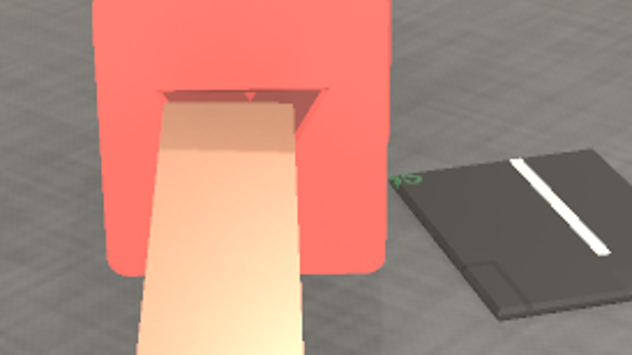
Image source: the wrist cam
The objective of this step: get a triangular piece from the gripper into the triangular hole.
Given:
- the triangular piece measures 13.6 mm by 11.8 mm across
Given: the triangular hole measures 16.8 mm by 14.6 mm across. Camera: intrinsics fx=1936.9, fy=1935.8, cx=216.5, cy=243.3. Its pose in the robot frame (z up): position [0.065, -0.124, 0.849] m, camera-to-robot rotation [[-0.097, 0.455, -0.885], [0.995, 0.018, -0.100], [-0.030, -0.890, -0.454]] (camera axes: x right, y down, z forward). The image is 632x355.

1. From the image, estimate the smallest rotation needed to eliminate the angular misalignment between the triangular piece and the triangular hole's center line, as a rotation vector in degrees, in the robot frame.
[0, -1, -1]

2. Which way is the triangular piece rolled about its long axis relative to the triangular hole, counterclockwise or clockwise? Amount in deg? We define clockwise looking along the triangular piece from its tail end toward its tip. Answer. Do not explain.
clockwise, 2 deg

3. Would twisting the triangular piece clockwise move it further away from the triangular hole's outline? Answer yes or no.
Yes

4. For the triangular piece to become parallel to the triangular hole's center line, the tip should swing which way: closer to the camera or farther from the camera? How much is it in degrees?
farther, 1 deg

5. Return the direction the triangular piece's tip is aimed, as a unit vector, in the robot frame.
[-1.00, -0.08, 0.01]

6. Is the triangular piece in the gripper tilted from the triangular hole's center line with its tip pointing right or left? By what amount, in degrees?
left, 1 deg

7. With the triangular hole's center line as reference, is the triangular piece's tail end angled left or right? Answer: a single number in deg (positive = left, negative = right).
-1

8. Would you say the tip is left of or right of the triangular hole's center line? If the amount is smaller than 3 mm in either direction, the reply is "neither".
neither

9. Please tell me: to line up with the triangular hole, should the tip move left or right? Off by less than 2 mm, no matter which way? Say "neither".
neither

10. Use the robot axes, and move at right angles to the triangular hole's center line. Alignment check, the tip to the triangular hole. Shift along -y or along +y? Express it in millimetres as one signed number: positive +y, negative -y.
1

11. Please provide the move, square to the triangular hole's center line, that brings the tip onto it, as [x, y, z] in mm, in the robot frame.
[-0.1, 1.5, -0.8]
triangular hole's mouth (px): [242, 136]
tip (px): [228, 136]
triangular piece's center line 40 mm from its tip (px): [222, 324]
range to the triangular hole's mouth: 20.8 cm
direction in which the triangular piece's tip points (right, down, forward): [0.02, -0.46, 0.89]
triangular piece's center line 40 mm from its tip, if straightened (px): [216, 321]
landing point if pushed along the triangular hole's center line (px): [229, 129]
